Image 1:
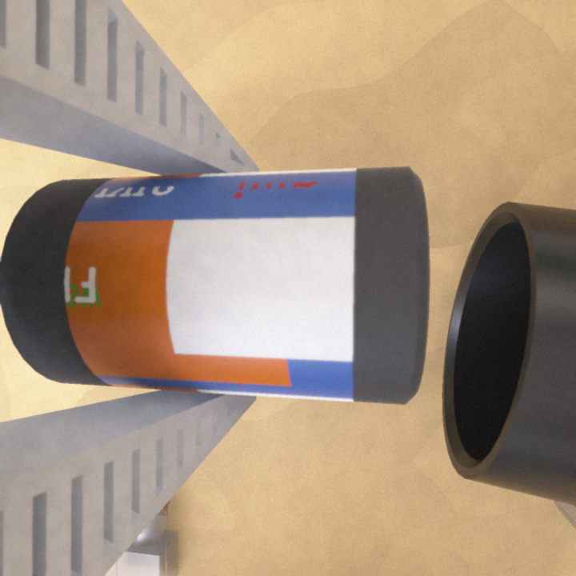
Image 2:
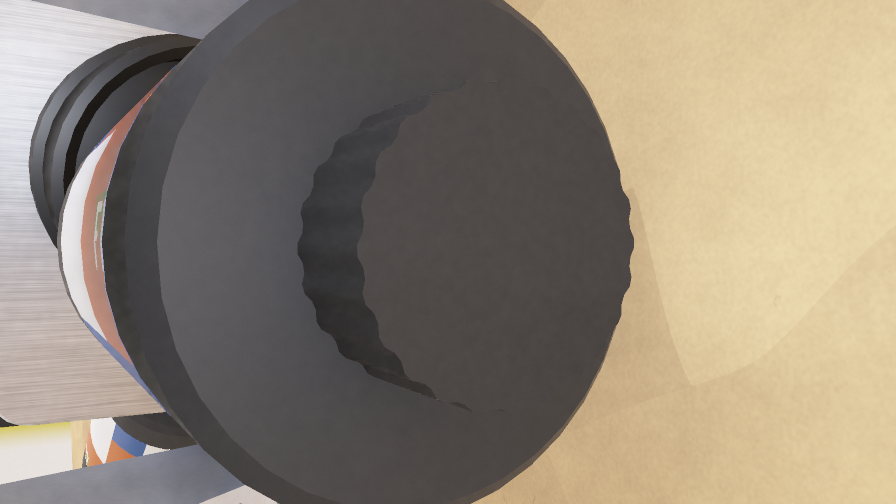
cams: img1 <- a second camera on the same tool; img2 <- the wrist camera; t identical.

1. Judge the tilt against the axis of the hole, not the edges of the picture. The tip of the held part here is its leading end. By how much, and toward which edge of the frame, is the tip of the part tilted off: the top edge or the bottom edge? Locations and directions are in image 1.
9° toward the top edge
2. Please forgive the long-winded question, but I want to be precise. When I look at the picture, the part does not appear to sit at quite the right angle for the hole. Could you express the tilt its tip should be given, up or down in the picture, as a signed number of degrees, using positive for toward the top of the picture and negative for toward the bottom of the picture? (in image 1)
-9°
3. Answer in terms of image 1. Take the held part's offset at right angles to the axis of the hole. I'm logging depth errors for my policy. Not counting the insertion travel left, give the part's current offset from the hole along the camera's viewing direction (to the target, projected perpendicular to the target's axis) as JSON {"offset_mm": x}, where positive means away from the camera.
{"offset_mm": -5}
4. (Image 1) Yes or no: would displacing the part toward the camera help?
No
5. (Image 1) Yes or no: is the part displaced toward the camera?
Yes
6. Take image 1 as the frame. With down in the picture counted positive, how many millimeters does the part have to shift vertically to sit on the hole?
9 mm
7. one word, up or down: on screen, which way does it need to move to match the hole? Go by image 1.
down
